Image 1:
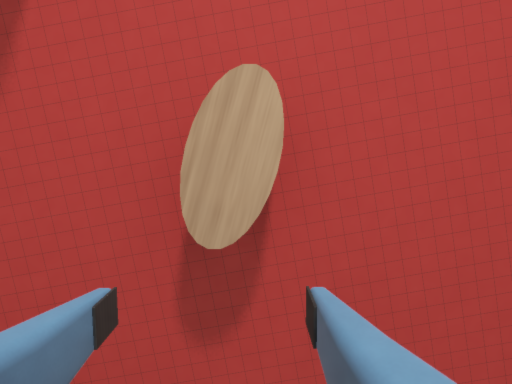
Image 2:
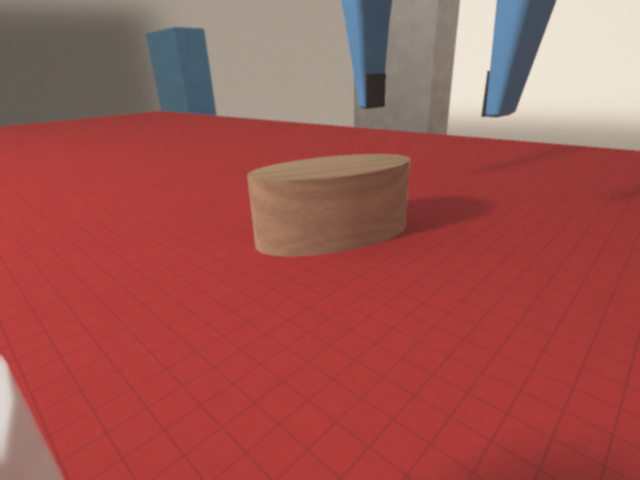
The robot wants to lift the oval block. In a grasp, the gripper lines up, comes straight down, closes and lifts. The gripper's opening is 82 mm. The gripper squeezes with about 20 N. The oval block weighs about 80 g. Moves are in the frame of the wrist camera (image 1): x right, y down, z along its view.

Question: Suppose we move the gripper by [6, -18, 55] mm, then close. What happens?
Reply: It slips out as the fingers close.

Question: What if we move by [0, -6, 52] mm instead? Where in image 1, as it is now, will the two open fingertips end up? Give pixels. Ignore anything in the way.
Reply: [153, 266] and [293, 265]

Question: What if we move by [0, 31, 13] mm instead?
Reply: [129, 362] and [301, 361]
